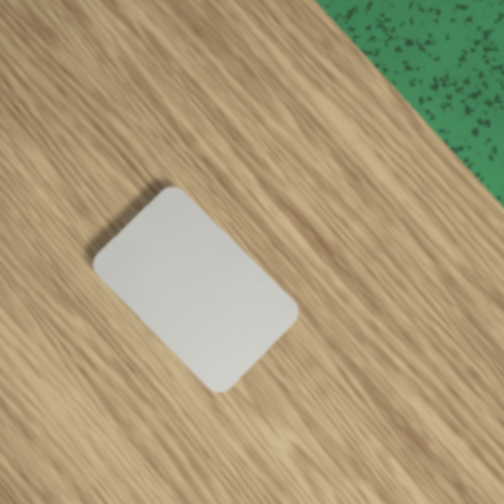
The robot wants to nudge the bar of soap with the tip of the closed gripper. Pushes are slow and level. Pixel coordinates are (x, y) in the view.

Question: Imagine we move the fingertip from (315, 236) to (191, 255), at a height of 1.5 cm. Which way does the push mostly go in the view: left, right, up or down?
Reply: left

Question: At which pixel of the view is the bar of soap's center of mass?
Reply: (194, 289)

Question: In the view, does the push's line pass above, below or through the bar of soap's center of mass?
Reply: Above it

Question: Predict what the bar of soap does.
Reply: It slides, and turns counterclockwise by about 20° (seen from above).
